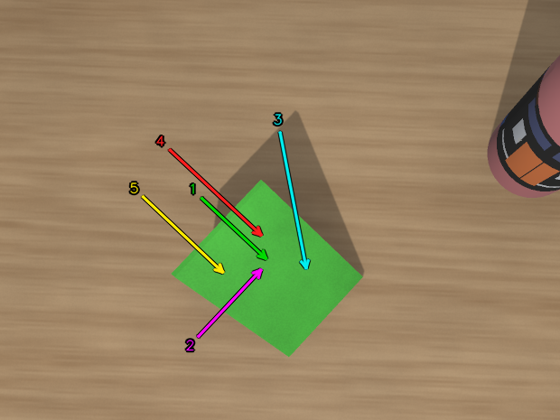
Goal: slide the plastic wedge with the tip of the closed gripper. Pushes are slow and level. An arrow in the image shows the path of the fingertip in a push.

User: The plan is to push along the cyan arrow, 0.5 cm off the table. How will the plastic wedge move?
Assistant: It slides, and turns clockwise by about 35° (seen from above).

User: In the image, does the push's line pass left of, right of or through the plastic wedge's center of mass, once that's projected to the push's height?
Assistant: Right of it

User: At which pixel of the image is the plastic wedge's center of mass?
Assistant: (266, 263)

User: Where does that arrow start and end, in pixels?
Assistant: From (280, 132) to (306, 268)
